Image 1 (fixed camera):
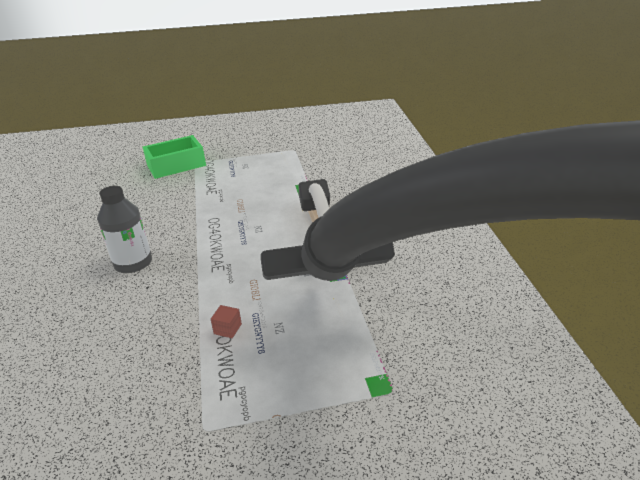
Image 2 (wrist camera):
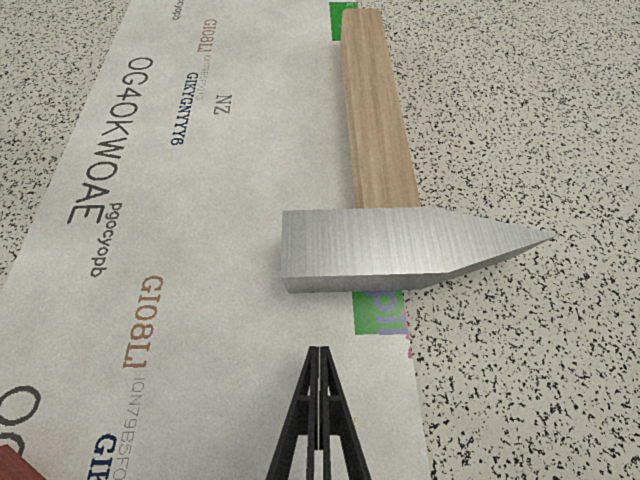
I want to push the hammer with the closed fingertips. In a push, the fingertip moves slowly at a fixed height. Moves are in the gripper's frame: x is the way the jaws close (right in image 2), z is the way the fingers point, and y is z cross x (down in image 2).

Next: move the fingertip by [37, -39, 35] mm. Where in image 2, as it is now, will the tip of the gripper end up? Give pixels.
[399, 233]

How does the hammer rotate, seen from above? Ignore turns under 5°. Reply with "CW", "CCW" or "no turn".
no turn
